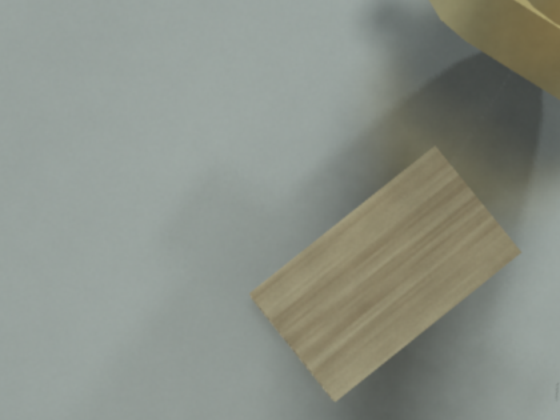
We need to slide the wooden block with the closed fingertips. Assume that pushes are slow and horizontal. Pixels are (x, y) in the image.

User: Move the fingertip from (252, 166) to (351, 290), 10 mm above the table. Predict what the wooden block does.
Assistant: It slides, and turns counterclockwise by about 30° (seen from above).
